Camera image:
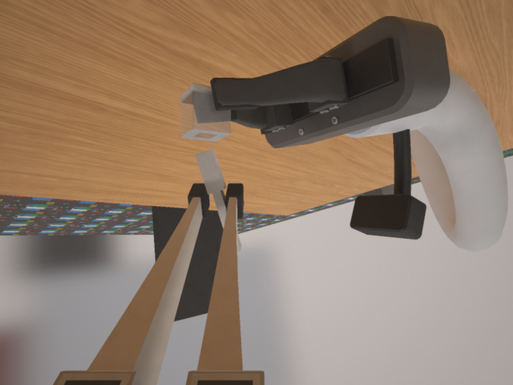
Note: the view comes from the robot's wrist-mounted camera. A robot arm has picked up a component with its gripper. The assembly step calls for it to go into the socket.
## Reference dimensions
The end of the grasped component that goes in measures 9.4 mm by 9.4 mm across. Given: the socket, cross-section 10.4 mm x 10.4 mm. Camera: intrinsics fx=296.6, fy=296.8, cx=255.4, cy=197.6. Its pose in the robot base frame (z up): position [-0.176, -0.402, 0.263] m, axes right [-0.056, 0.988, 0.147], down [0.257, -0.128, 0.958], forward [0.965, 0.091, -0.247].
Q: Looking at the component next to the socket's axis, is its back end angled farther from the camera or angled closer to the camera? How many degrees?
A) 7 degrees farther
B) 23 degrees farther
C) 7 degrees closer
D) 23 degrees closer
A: A
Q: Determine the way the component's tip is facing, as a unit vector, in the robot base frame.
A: [-0.36, -0.18, -0.91]
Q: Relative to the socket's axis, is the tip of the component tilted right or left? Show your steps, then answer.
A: Tip at (204, 151)
30 mm back along its center line: (221, 204)
If it were straight, that would be at (205, 207)
The difference has a component of 16.6 px right
At about 1.85 px/mm, that's 16.6 / 1.85 = 9.0 mm
Its back end leans asin(9.0 / 30) = 17° that way, so its tip points left
So: Left
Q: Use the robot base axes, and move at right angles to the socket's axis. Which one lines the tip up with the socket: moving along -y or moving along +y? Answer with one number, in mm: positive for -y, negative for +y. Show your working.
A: Move right ≈ 0.3 mm, along [0.10, 0.99, 0.09]
Move farther from the camera ≈ 5.5 mm, along [0.97, -0.08, -0.24]
y: 0.3 × 0.99 + 5.5 × -0.08 = -0.1 mm
So: 0.1
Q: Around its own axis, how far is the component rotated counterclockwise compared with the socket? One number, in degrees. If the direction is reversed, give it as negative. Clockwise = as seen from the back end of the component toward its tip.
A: 33
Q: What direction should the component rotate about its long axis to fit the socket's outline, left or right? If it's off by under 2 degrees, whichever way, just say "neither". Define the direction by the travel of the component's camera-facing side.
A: Right
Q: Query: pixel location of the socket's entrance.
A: (205, 135)
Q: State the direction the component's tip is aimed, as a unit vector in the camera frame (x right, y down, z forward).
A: [-0.29, -0.95, -0.14]
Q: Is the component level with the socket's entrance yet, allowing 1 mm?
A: No
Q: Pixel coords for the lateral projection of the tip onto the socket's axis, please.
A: (205, 153)
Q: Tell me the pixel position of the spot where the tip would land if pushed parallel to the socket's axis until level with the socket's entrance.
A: (204, 133)
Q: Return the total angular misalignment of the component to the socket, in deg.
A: 19 degrees
